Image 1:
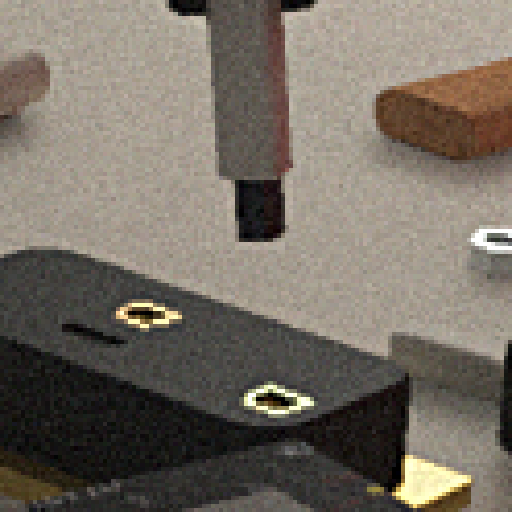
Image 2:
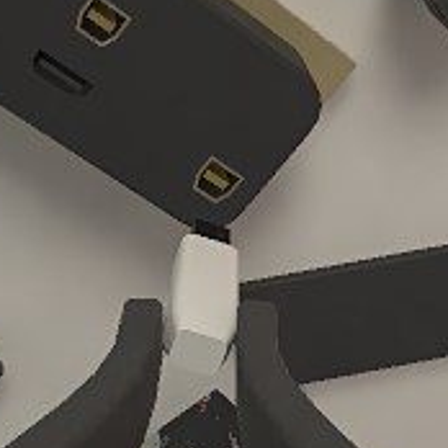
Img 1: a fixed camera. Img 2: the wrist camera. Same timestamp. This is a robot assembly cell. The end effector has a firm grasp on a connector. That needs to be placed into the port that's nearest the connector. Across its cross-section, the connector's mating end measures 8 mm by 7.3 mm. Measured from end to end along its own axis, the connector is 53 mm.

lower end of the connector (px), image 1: [259, 237]
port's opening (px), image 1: [274, 400]
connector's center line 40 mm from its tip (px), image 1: [245, 24]
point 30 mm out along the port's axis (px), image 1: [285, 248]
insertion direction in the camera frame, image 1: [-0.06, 0.97, 0.23]
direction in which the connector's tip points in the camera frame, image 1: [0.06, 0.99, 0.13]
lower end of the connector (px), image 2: [208, 237]
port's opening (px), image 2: [216, 181]
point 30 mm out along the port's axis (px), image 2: [229, 237]
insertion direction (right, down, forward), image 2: [-0.12, -0.48, 0.87]
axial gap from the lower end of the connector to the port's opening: 31 mm
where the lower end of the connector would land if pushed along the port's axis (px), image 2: [196, 178]
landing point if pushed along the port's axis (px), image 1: [248, 397]

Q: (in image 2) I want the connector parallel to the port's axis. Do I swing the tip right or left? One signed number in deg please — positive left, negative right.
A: +6.0

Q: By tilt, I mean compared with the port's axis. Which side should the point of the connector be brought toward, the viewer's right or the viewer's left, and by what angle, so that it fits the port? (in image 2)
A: The viewer's left, 6.0°

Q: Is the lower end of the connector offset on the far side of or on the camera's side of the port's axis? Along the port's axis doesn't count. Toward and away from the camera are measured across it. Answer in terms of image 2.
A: camera's side

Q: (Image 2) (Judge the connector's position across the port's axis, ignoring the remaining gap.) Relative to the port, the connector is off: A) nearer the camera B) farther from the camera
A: A

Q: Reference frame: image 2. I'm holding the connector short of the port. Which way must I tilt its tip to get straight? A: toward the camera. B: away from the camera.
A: A

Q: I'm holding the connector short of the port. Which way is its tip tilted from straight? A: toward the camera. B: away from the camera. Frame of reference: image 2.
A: B

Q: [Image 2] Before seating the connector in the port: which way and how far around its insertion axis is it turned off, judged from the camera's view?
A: counterclockwise 19.2°

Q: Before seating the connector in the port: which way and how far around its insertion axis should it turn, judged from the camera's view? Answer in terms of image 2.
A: clockwise 19.2°

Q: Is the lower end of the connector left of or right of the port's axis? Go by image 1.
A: left

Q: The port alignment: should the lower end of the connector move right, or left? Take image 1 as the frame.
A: right
